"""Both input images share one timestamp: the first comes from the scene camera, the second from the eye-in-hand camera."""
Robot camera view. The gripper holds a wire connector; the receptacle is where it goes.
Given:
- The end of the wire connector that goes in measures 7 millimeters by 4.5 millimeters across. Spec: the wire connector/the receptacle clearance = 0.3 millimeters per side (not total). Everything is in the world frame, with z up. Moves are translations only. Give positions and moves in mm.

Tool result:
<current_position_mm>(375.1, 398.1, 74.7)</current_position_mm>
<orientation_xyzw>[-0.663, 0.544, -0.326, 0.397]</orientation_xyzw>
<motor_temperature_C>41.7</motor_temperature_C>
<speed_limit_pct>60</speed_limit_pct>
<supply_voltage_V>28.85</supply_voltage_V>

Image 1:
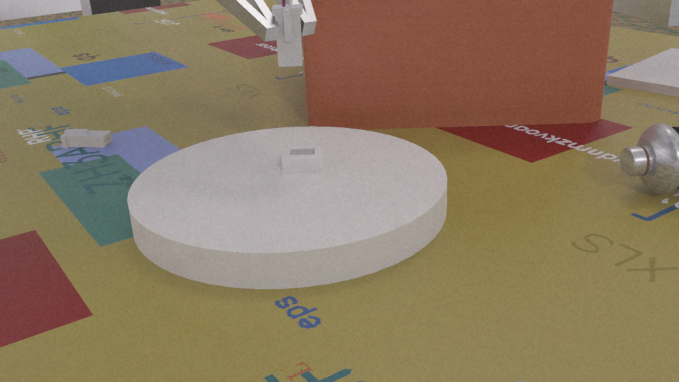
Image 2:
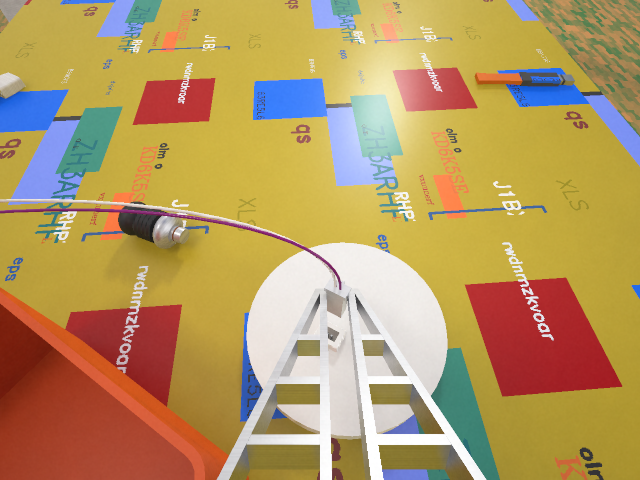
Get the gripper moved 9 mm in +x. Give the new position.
(384.1, 398.1, 74.7)
